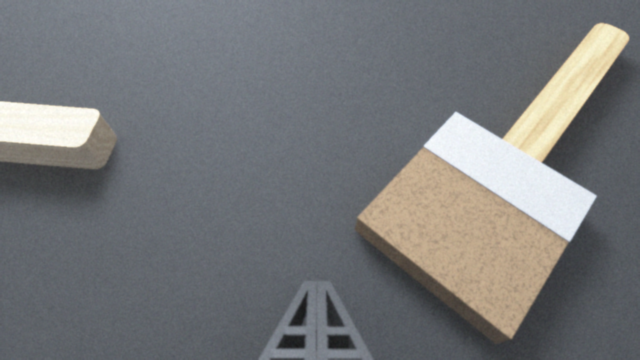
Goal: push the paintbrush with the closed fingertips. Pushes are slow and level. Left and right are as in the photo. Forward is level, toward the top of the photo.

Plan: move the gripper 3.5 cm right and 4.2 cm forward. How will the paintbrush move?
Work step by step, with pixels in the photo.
The push goes from (316, 290) to (400, 189).
In the photo, it goes mostly up.
The center of mass is at (510, 165).
The push's line passes left of the center of mass.
Pushing up, left of the center of mass, turns it clockwise.
Answer: It slides, and turns clockwise by about 5° (seen from above).
